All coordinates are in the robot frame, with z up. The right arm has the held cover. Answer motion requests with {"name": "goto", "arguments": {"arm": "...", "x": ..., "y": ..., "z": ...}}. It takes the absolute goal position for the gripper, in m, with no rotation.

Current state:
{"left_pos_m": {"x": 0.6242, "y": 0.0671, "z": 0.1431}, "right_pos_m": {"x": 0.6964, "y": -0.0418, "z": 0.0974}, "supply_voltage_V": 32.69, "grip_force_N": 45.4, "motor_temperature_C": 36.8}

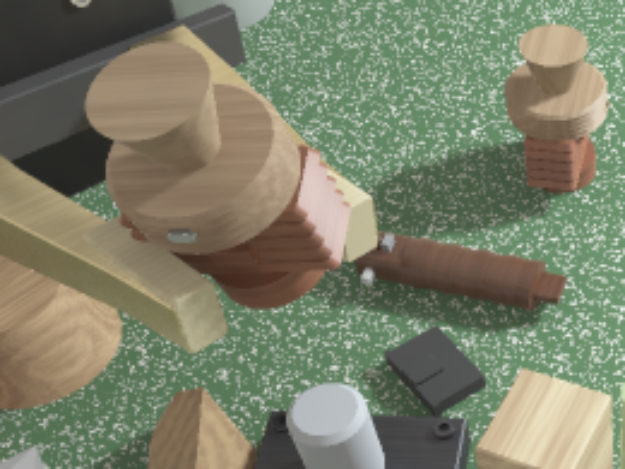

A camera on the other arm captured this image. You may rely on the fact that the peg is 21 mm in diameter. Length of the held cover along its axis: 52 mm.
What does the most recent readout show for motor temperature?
36.8 C
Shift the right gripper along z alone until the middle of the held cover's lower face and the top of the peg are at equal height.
{"name": "goto", "arguments": {"arm": "right", "x": 0.6964, "y": -0.0418, "z": 0.0474}}
